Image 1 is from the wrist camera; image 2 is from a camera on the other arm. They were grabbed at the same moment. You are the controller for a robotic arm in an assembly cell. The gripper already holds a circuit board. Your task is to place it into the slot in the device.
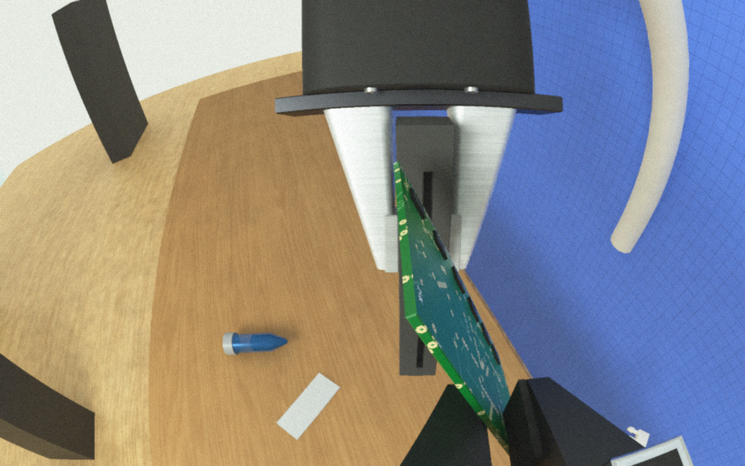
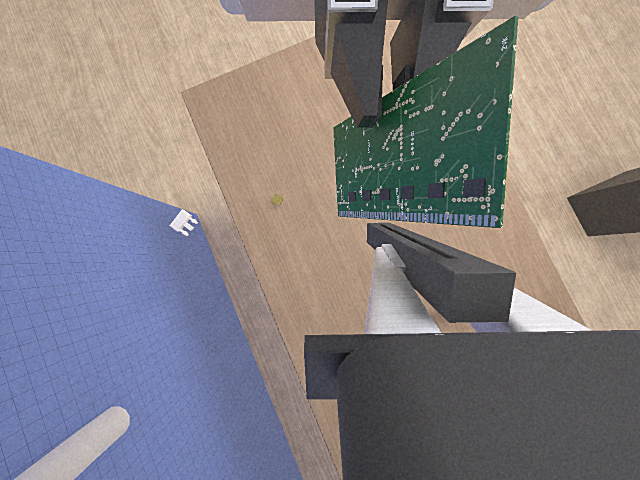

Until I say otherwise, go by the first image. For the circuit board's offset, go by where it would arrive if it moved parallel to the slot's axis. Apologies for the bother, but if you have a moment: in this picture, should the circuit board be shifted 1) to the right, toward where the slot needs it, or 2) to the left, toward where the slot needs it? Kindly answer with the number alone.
2

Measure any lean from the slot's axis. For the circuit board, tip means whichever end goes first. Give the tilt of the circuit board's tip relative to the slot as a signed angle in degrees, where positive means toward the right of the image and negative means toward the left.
-3°

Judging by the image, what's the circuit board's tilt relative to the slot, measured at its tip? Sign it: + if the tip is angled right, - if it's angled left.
-3°

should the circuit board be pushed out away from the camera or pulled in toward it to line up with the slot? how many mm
pushed out away from the camera, 11.1 mm

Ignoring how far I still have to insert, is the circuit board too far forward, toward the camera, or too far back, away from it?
It's too far forward.

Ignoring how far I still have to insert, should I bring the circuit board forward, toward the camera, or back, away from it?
I should bring it back.

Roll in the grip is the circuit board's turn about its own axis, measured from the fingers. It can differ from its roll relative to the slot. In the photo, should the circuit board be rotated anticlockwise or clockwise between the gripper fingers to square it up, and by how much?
It should be rotated 27° clockwise between the fingers.

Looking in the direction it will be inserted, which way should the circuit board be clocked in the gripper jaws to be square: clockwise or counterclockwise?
Clockwise

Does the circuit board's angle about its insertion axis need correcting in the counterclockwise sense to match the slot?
No.

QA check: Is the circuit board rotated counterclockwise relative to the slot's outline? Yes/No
Yes
